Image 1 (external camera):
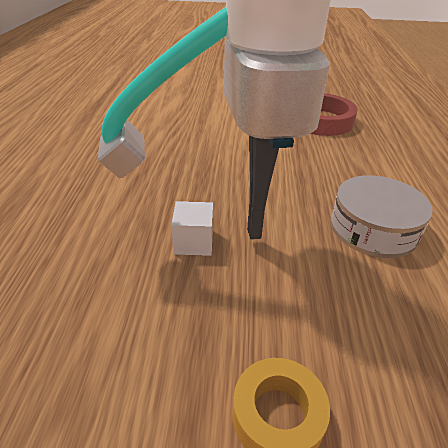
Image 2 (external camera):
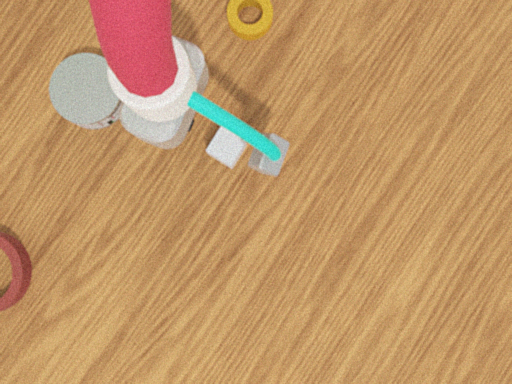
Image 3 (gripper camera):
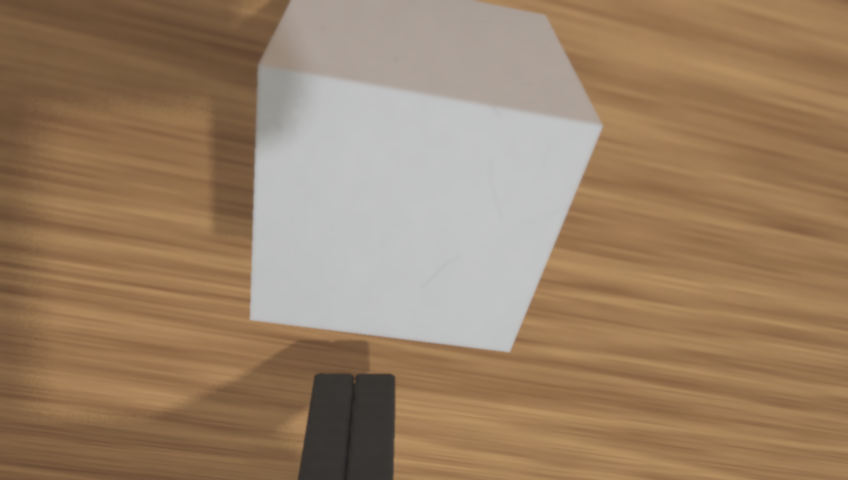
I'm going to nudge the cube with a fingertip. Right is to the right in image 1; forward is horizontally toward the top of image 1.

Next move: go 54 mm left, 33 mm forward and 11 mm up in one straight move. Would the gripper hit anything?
Yes.
